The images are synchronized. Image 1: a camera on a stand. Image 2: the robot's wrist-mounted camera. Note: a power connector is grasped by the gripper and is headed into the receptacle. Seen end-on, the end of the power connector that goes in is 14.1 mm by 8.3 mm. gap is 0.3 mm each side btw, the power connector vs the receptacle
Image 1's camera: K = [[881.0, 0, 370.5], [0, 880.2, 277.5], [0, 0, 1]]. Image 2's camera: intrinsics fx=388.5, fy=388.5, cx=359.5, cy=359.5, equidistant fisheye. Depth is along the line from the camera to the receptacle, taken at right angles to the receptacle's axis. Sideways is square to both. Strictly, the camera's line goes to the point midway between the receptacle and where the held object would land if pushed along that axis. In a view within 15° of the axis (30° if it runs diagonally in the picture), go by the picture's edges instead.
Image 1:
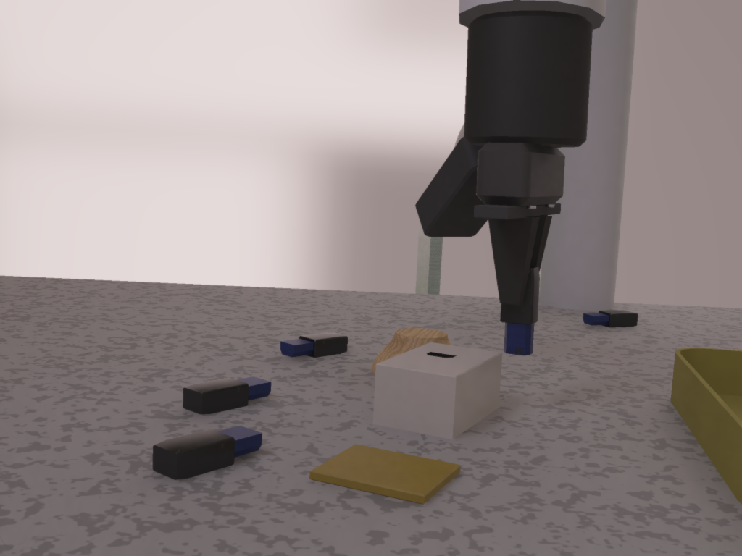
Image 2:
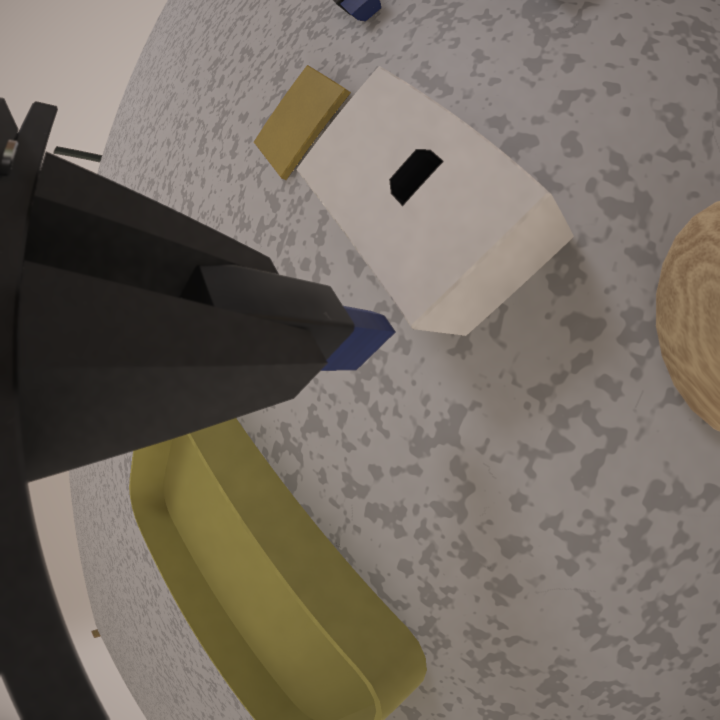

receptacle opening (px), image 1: [440, 355]
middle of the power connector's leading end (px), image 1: [517, 353]
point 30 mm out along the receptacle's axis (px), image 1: [443, 297]
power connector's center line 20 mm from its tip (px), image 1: [519, 315]
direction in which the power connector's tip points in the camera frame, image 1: [-0.03, 0.99, 0.12]
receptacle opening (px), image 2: [412, 173]
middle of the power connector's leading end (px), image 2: [367, 338]
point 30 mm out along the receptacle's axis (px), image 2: [323, 117]
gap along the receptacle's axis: 1.8 mm
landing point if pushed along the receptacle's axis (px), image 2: [372, 338]
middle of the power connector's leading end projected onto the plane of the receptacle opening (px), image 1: [517, 356]
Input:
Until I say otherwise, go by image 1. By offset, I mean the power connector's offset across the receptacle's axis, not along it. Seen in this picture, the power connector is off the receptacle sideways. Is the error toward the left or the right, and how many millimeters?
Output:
Toward the right, 39.4 mm
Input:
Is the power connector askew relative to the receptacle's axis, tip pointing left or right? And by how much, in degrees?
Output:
right, 1°
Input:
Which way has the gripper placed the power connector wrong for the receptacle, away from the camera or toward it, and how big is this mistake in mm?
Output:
Away from the camera, 11.0 mm.
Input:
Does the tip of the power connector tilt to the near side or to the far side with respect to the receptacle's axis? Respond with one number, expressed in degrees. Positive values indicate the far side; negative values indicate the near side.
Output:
0
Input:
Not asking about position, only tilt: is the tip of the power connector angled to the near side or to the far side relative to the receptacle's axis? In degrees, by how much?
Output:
0°
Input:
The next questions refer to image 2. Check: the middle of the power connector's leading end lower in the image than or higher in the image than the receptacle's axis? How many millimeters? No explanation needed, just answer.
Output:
lower, 40.5 mm
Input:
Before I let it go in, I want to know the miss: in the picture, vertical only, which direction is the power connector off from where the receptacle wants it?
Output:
Down
